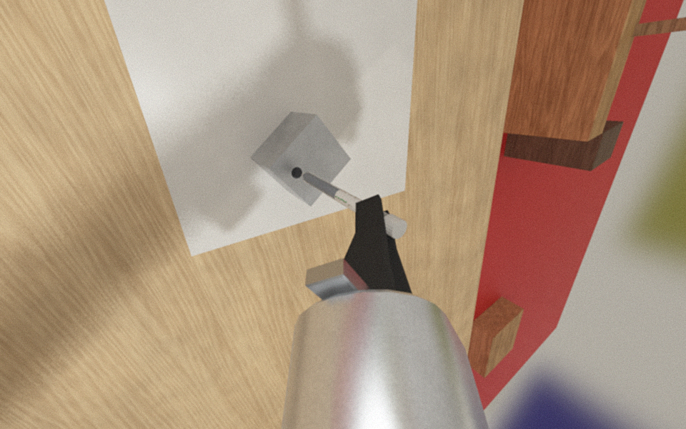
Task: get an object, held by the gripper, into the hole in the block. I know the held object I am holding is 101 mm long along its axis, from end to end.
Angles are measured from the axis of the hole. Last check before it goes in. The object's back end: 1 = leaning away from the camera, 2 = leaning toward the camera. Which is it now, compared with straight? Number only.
1
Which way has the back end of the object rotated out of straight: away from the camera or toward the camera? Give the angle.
Away from the camera, 2°
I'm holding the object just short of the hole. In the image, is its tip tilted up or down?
Up
